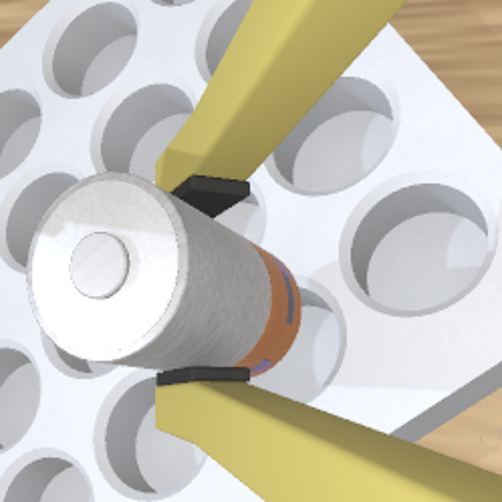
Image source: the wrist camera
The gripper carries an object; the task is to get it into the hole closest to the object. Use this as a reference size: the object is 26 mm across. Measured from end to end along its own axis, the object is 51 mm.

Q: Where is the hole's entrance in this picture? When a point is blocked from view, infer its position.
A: (274,343)
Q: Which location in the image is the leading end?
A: (238,313)
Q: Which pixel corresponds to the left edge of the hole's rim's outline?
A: (217,351)
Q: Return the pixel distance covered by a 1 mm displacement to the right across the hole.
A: 4.6
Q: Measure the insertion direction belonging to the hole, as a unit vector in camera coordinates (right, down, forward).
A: [0.45, 0.18, 0.88]
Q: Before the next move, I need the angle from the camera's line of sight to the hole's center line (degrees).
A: 26°
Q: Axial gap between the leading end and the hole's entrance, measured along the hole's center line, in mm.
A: 13 mm
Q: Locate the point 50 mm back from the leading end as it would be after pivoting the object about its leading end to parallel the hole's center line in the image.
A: (96,202)
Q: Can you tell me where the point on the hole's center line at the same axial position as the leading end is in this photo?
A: (252,325)
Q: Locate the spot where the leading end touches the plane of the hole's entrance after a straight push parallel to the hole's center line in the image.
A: (261,331)
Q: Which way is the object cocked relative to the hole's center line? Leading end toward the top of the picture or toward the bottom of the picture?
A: up
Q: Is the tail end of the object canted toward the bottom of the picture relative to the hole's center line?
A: yes
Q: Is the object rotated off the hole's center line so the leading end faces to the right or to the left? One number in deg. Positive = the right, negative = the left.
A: -1
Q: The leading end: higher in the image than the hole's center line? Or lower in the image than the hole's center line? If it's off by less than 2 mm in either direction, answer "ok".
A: higher
